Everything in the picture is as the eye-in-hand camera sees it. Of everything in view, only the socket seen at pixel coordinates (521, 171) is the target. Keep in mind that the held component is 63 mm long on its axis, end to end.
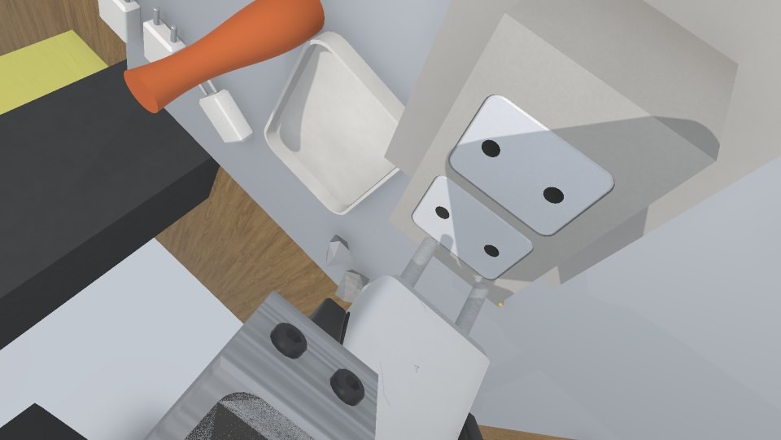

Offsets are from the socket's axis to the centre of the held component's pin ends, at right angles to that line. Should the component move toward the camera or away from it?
toward

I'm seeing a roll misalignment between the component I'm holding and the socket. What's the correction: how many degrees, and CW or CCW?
13° CCW

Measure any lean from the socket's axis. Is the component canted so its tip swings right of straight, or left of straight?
Left

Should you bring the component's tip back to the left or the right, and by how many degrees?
The right, 5°

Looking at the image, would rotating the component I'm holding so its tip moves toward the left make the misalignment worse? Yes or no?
Yes
